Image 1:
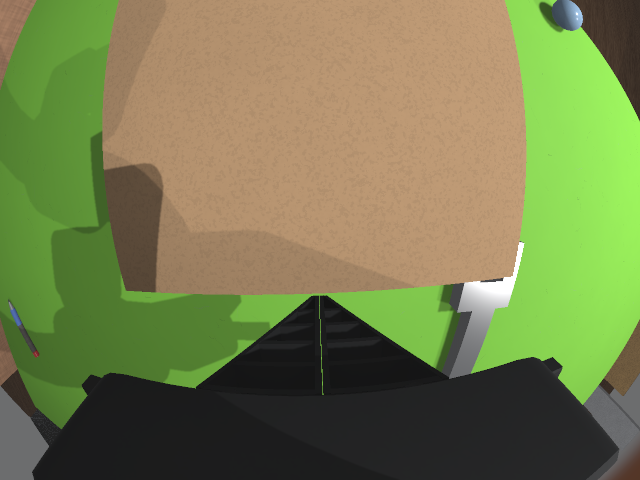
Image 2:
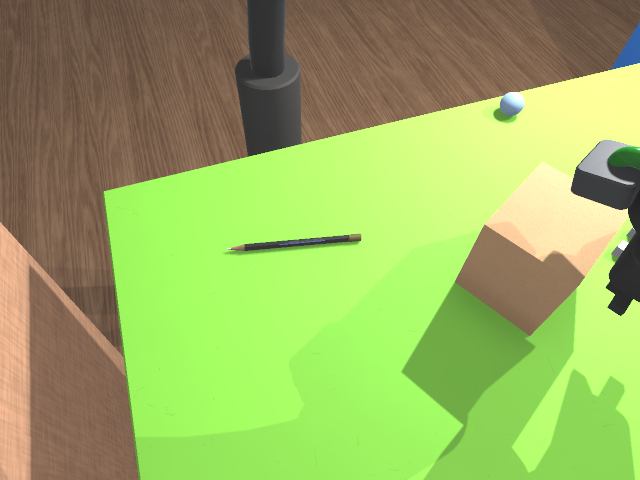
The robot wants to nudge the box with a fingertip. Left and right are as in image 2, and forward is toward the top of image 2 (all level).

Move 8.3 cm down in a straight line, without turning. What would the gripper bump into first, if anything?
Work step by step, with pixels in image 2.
Path of the gripper's tip: [612, 289] to [568, 328]
Height above the table: 5.9 cm to -2.4 cm
After 4.9 cm, the body of the gripper hits the box at [546, 227].
Answer: The box
